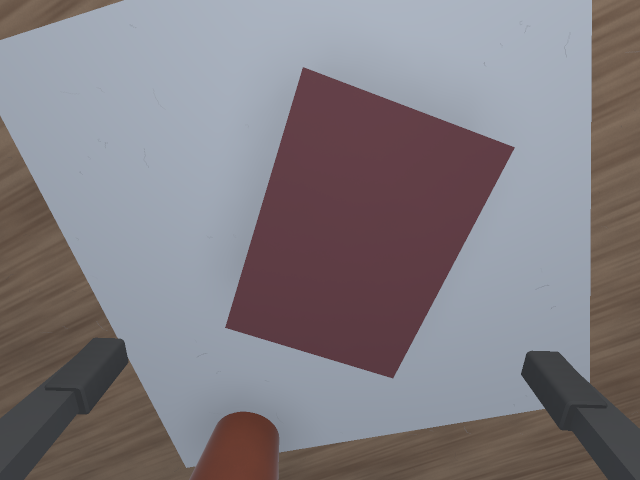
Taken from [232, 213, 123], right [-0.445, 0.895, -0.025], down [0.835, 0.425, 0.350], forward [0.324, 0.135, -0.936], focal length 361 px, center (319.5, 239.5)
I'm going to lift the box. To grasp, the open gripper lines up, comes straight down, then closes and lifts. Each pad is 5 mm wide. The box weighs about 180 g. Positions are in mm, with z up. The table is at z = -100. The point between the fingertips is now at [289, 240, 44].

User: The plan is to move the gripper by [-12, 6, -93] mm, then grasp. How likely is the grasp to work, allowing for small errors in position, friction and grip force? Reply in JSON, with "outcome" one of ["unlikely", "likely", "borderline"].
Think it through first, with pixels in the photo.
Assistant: Open fingertips: [241, 219] and [453, 224]
Their height above the table: 52 mm
Way in: clear.
Between the pads: nothing. They close 4 mm short of it.
Answer: {"outcome": "unlikely"}
